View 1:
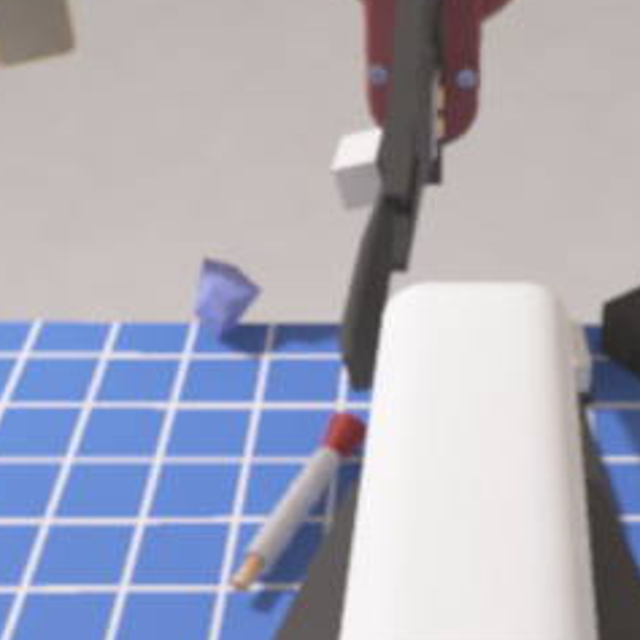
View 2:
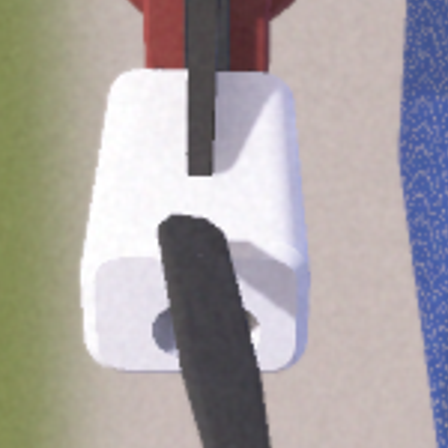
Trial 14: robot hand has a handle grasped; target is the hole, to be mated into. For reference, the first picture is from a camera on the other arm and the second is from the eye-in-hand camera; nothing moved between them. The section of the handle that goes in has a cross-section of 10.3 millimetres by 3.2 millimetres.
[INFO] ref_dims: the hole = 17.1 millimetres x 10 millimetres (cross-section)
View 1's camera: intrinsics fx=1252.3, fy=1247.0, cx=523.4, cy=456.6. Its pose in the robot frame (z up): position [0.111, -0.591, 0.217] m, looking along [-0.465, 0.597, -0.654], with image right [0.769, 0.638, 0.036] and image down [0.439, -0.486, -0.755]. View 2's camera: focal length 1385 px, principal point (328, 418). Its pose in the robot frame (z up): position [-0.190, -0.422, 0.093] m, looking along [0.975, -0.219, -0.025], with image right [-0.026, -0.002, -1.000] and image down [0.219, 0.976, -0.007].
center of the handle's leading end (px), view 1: (353, 373)
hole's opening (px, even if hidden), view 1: (499, 394)
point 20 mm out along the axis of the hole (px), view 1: (499, 319)
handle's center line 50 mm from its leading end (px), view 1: (379, 242)
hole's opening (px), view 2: (206, 331)
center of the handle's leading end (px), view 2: (188, 220)
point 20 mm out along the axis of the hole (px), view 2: (204, 406)
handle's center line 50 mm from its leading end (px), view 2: (231, 420)
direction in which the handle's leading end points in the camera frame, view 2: [-0.18, -0.59, 0.79]
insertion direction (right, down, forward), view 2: [-0.06, -0.60, 0.80]
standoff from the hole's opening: 1.6 mm
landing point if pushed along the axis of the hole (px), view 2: (188, 215)
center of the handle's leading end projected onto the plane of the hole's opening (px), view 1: (352, 380)

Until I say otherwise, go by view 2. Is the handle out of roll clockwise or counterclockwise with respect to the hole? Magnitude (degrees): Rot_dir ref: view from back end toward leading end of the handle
clockwise, 13°

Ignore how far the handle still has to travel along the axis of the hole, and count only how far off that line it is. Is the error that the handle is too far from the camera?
No

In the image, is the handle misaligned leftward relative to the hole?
Yes

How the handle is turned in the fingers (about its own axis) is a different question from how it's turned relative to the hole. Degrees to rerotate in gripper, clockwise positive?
-15°

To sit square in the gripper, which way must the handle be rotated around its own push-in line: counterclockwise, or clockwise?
It must be rotated counterclockwise, by 15 degrees.

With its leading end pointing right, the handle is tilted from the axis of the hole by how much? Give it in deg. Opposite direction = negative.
-7

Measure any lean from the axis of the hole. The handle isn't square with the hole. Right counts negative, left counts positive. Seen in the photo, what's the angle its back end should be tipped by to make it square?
7°

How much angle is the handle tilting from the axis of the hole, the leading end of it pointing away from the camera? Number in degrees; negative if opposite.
1

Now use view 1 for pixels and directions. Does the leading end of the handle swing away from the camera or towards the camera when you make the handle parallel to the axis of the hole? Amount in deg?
away, 7°

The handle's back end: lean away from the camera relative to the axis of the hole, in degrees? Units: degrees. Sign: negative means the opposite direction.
7
